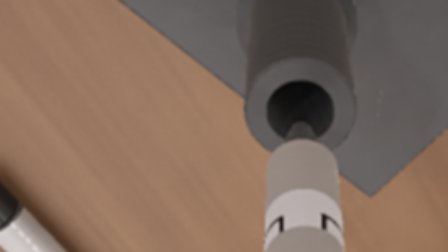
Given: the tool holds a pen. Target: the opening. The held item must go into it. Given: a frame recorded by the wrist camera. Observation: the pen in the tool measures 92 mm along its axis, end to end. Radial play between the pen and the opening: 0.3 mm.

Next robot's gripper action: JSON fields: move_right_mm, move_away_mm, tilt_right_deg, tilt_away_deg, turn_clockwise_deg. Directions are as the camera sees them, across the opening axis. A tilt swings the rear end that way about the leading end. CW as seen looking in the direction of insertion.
{"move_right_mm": 0.0, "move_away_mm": 0.0, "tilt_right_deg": 0, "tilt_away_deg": 0, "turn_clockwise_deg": 0}
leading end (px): (300, 118)
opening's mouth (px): (300, 112)
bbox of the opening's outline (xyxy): [265, 79, 334, 142]
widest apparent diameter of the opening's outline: 69 px
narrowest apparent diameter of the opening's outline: 62 px
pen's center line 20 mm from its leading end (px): (302, 196)
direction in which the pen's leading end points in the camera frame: [-0.03, -0.67, 0.74]
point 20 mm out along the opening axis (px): (303, 188)
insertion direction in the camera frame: [-0.04, -0.67, 0.74]
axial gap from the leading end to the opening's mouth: 1.8 mm
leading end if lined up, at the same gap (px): (300, 118)
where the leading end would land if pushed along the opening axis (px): (300, 112)
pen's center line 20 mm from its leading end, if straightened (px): (303, 196)
